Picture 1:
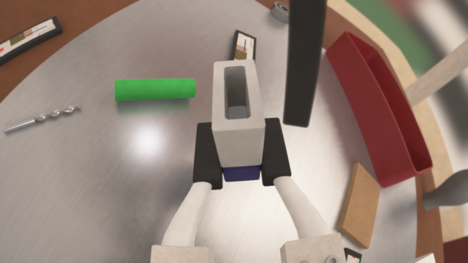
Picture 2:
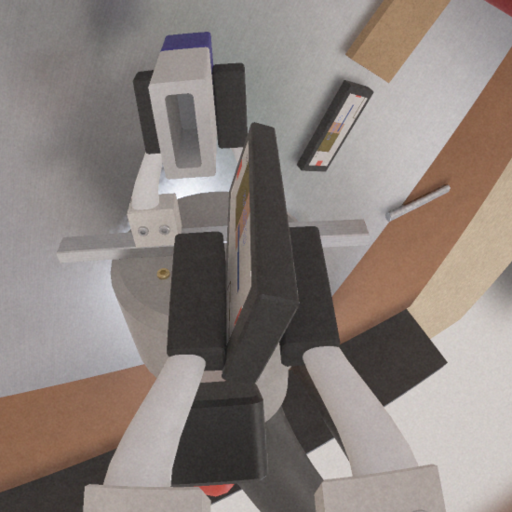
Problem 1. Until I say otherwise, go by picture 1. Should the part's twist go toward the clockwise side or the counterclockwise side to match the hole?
counterclockwise
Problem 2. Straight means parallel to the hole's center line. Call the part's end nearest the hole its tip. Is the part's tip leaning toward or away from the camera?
It's leaning toward the camera.
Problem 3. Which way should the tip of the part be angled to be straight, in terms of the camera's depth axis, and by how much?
Away from the camera, 8°
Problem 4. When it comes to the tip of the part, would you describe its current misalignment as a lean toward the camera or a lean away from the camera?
Toward
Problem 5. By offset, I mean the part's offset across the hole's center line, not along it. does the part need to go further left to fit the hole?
yes
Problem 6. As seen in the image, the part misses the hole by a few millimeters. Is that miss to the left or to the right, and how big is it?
To the right, 18 mm
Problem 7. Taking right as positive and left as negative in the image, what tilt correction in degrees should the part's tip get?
-3°
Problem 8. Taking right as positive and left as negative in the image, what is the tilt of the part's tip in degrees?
3°
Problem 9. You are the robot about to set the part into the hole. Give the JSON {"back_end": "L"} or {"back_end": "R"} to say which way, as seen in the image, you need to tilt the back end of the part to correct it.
{"back_end": "R"}
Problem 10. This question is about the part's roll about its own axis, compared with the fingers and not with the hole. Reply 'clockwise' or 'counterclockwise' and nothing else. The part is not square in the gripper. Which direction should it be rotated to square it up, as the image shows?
counterclockwise
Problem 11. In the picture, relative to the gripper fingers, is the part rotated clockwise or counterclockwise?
It's rotated clockwise.
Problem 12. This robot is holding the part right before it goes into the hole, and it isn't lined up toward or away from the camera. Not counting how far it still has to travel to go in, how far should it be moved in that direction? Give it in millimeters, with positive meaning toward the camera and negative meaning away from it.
-5 mm
